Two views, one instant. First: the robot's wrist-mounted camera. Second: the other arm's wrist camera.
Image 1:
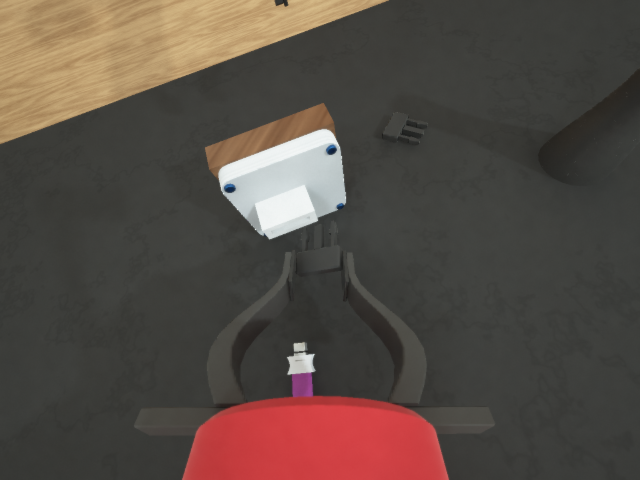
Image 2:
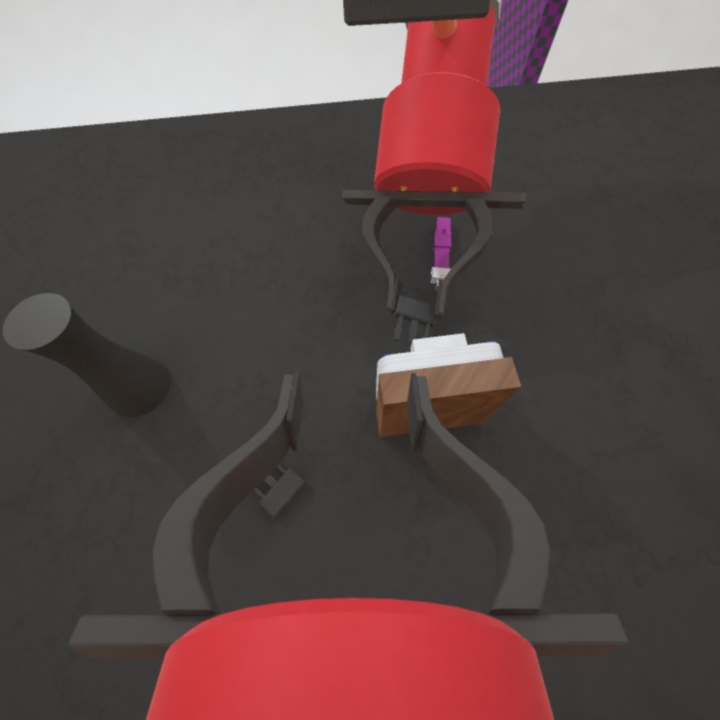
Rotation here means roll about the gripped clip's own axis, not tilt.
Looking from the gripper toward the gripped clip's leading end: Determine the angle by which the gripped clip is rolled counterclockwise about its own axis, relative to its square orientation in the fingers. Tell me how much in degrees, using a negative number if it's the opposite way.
+24.9
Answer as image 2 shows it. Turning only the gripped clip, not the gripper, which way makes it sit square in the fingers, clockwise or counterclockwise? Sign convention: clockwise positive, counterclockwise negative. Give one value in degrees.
-24.9
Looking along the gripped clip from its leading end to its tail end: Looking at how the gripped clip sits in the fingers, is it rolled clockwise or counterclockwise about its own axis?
Clockwise
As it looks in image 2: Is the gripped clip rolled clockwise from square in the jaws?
Yes
